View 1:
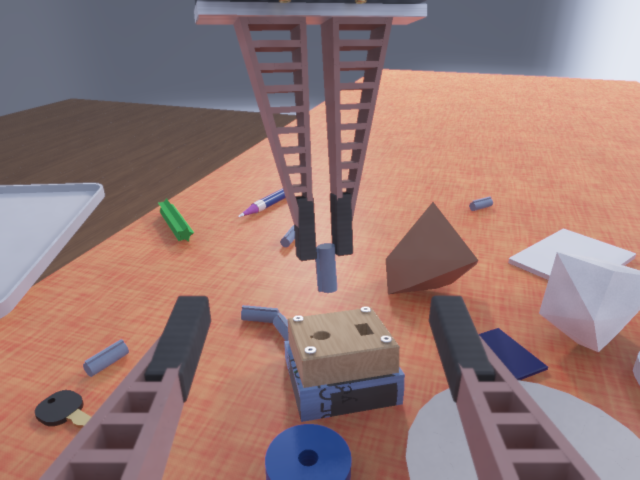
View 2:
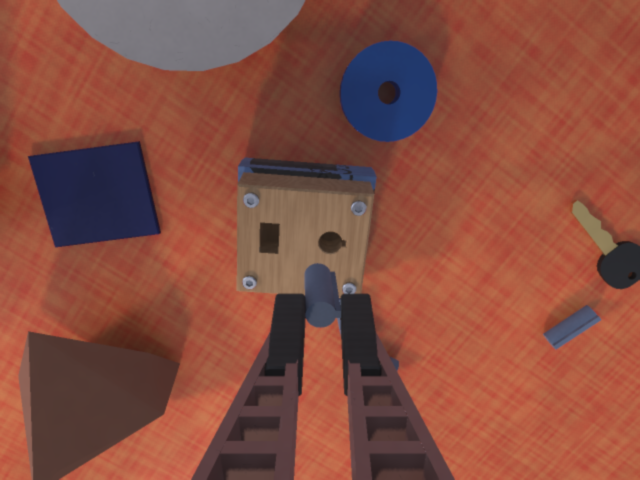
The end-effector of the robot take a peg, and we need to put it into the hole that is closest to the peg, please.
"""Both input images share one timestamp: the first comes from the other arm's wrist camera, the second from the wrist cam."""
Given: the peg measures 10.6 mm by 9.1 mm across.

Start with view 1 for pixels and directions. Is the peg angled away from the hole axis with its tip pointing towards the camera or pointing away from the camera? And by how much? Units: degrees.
0°
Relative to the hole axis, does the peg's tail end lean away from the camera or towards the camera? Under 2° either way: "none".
none
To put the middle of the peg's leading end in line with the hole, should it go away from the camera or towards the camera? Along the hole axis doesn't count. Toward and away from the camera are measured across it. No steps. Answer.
Towards
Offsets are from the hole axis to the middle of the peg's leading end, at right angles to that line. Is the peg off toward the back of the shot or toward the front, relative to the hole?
Toward the back
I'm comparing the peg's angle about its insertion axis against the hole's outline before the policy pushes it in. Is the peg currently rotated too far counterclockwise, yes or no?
Yes.
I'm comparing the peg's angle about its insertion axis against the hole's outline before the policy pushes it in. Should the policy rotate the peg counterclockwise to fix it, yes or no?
No.
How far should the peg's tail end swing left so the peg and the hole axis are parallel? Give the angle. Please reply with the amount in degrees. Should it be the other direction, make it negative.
-3
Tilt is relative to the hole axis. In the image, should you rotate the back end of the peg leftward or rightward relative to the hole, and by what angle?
Rightward, 3°
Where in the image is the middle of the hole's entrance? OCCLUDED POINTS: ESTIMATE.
(321, 335)
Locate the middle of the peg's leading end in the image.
(329, 289)
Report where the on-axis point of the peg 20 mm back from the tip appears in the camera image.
(326, 254)
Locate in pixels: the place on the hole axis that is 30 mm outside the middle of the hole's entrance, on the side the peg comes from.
(319, 284)
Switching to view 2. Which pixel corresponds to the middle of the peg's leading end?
(317, 274)
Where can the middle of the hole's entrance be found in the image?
(330, 242)
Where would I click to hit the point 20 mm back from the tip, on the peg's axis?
(320, 306)
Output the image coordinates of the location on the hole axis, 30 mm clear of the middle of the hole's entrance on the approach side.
(332, 279)
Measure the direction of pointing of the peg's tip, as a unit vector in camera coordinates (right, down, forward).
[-0.05, -0.42, 0.91]
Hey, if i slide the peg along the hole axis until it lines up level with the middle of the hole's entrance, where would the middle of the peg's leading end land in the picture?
(317, 243)
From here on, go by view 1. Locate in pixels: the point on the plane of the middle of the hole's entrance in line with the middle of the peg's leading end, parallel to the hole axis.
(330, 333)
